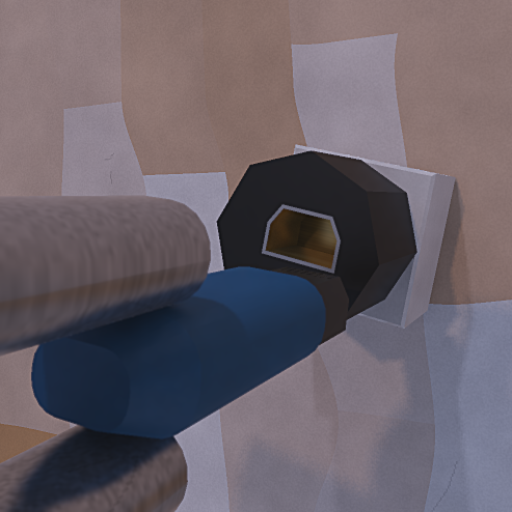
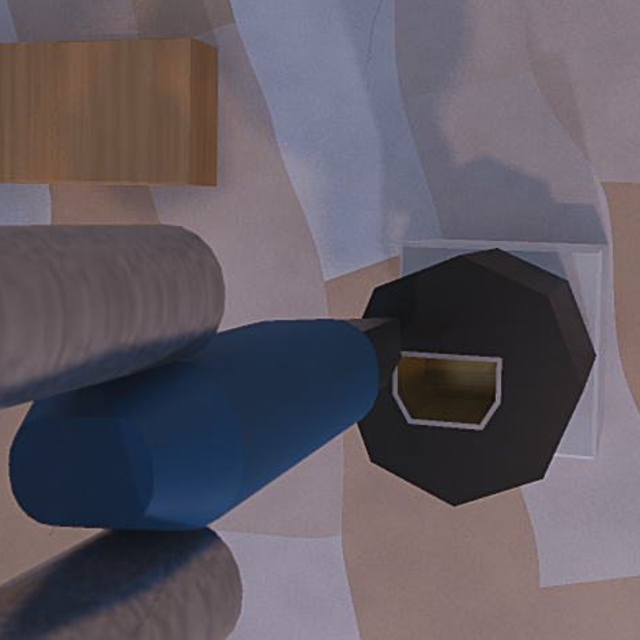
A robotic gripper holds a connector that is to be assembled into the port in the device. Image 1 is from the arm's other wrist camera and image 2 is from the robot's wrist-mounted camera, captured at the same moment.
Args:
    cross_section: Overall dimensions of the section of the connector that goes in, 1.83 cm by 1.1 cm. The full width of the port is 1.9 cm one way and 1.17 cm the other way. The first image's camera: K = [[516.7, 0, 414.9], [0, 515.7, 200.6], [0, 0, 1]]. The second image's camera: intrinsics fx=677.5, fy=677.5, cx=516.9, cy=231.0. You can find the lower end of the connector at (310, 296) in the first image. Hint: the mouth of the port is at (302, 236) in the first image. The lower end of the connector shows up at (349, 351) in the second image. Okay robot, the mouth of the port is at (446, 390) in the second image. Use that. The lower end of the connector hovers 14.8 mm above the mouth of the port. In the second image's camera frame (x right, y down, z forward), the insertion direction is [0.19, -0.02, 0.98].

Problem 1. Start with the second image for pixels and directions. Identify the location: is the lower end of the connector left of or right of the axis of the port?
Left
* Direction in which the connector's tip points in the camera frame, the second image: [0.19, -0.02, 0.98]
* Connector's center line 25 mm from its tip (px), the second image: (267, 388)

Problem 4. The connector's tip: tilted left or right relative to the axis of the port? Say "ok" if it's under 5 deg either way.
ok
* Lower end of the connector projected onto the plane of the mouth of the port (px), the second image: (383, 336)
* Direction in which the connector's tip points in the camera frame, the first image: [0.29, 0.00, 0.96]

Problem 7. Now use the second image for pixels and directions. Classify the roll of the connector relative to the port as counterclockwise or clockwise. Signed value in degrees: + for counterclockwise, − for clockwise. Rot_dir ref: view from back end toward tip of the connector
5

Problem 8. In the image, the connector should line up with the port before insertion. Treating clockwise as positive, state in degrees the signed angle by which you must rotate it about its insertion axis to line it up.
+5°
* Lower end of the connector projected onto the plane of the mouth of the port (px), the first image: (339, 285)

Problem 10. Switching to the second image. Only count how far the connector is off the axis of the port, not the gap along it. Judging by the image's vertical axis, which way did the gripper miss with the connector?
Up

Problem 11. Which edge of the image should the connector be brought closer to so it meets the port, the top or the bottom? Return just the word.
bottom
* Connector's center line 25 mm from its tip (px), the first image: (239, 323)
